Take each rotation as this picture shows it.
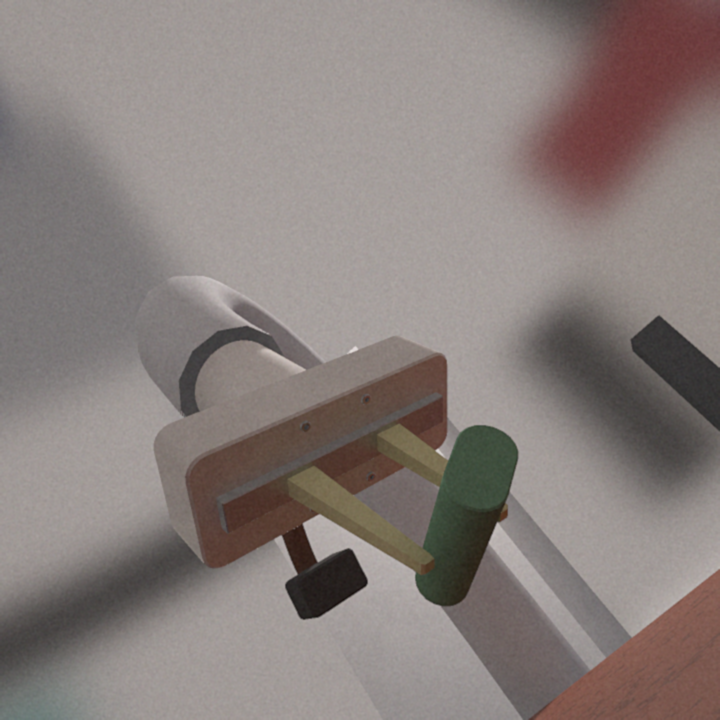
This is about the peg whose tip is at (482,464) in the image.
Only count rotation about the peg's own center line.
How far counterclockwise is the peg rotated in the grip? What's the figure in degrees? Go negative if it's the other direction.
30.8
